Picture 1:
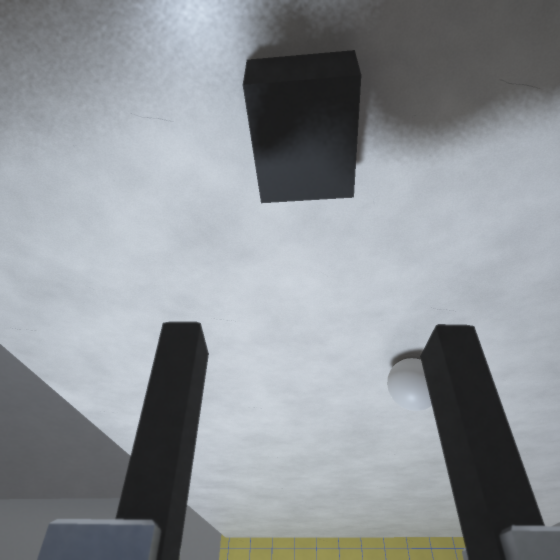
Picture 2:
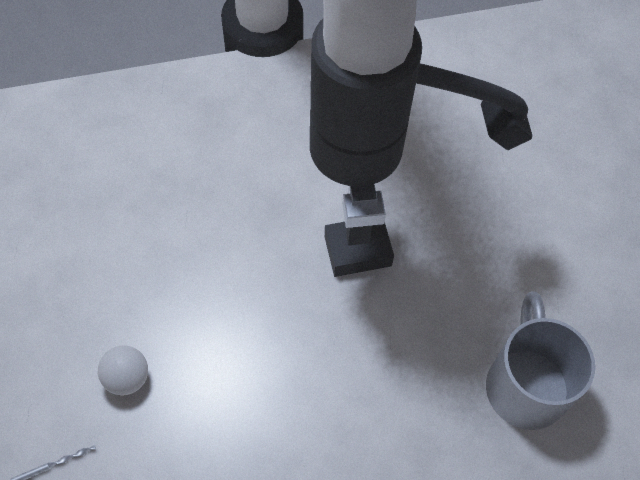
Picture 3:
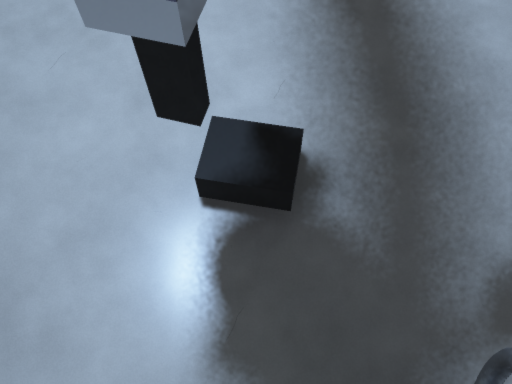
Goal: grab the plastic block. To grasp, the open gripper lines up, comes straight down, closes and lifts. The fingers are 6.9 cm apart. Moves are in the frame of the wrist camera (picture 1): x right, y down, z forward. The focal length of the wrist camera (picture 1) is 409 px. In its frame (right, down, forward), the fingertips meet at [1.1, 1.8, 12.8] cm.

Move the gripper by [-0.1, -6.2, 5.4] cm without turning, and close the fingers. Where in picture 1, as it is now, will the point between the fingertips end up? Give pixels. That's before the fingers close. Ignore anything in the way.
[303, 179]

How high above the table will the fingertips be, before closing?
2.7 cm

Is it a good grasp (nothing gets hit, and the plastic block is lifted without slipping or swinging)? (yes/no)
no

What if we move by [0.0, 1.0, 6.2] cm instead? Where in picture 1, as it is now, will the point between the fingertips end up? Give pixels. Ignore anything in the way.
[304, 339]

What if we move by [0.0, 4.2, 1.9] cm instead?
[311, 444]

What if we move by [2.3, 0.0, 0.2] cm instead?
[387, 335]

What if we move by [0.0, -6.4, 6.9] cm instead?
[303, 182]

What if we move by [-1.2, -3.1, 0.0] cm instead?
[278, 235]

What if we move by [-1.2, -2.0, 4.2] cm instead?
[277, 273]

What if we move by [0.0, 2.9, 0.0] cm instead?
[315, 429]
